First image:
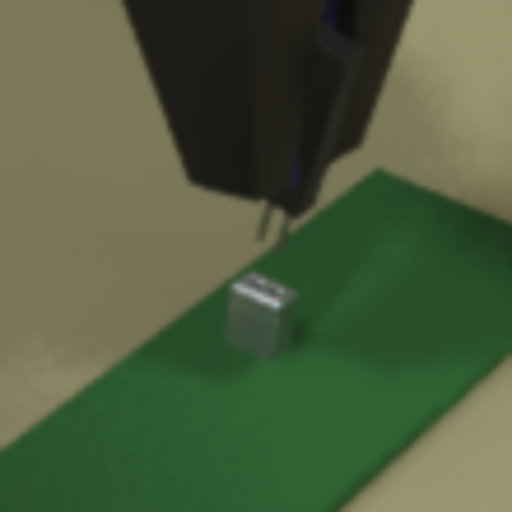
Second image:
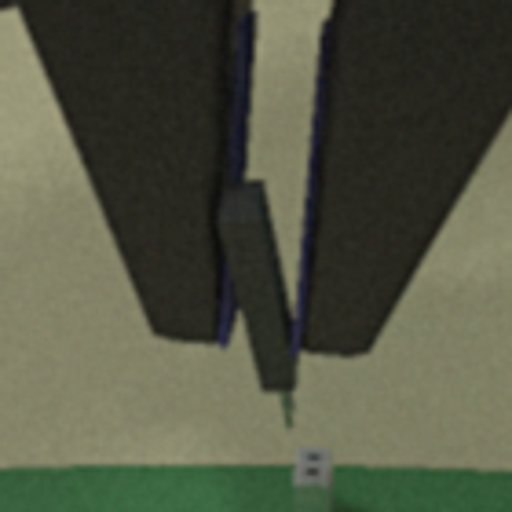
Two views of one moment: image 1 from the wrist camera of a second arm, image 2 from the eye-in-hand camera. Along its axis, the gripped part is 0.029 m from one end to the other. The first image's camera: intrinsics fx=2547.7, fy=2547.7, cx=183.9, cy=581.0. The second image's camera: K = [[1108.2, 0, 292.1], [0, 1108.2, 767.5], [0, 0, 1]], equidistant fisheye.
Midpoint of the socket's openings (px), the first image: (265, 287)
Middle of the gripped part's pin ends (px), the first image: (268, 244)
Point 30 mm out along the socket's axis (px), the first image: (299, 46)
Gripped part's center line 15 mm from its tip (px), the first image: (300, 142)
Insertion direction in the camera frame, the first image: [-0.10, 0.77, 0.63]
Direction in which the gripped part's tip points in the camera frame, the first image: [-0.20, 0.62, 0.76]
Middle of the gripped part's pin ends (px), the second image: (291, 417)
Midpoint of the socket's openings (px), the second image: (313, 463)
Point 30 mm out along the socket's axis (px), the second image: (307, 218)
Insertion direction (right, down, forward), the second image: [0.03, 0.59, 0.81]
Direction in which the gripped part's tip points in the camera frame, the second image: [0.15, 0.42, 0.89]
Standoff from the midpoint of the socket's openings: 7 mm
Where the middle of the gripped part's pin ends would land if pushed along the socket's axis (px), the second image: (293, 468)
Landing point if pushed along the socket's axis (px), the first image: (261, 297)
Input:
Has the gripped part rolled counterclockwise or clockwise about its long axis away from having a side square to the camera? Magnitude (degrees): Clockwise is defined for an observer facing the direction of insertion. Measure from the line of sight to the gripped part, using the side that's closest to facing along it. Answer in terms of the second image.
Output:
Hard to tell from this view: probably between 26° clockwise and 21° counterclockwise. I'd look again from closer, or from another side.
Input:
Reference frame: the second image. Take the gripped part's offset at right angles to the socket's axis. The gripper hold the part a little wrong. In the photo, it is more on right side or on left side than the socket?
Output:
Left side
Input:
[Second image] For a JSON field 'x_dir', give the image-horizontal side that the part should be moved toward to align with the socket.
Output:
right
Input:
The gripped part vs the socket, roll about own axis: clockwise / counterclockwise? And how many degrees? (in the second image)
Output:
Hard to tell from this view: probably between 35° clockwise and 5° counterclockwise. I'd look again from closer, or from another side.
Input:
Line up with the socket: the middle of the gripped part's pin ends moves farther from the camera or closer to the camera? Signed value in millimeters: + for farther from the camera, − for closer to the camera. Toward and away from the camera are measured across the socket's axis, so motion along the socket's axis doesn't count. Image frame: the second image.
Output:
+1
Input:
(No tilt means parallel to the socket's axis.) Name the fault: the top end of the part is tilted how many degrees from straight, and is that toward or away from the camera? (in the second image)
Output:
11 degrees toward the camera
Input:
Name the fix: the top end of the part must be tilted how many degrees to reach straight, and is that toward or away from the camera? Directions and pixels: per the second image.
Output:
11 degrees away from the camera
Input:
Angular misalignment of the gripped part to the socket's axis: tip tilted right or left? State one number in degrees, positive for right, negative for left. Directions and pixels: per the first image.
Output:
-7
